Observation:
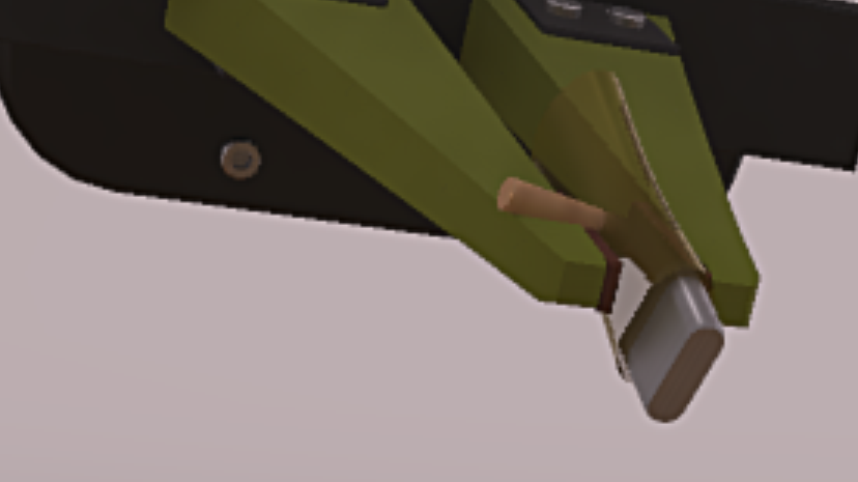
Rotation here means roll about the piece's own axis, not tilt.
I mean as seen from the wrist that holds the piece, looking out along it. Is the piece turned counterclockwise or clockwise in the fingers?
Counterclockwise

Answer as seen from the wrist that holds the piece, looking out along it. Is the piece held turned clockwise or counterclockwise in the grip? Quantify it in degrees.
12° counterclockwise

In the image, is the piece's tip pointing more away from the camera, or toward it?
Toward

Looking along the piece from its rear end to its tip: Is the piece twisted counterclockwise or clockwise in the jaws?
Counterclockwise

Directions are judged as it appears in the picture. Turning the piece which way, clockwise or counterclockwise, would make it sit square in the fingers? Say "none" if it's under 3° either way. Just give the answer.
Counterclockwise
